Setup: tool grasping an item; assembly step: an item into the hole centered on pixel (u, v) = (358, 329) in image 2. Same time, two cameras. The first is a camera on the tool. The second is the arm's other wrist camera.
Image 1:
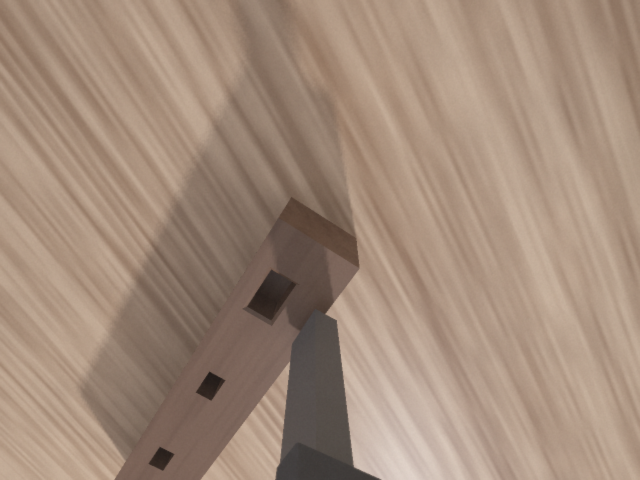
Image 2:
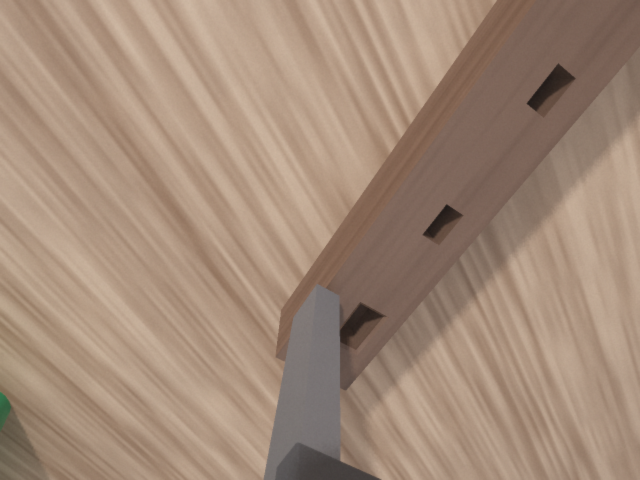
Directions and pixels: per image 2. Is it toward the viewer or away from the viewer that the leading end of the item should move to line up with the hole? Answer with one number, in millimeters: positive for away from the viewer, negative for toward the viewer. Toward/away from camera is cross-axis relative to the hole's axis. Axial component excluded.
13

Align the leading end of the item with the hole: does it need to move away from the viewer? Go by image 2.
Yes

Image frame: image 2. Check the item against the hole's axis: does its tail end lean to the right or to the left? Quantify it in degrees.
4.5° left

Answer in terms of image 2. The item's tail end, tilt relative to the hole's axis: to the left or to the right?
Left

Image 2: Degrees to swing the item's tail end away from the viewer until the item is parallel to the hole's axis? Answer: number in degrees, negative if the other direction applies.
-1.2

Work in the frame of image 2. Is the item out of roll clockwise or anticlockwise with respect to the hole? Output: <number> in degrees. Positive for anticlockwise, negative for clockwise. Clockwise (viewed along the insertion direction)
1.7

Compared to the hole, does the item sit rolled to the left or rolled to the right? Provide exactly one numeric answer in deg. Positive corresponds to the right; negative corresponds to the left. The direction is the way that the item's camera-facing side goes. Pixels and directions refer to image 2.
-1.7
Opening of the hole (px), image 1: (270, 297)
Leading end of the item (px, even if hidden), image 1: (314, 330)
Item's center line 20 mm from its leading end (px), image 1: (314, 368)
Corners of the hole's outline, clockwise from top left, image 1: (270, 270), (295, 285), (270, 322), (246, 308)
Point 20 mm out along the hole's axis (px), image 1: (257, 330)
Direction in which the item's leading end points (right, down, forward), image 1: [-0.02, -0.30, 0.95]
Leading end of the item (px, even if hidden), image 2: (316, 305)
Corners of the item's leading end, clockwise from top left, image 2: (318, 285), (335, 294), (314, 323), (297, 315)
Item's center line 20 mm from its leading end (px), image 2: (312, 346)
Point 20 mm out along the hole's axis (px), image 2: (367, 370)
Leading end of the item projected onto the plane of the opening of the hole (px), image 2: (316, 302)
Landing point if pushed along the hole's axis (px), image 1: (314, 327)
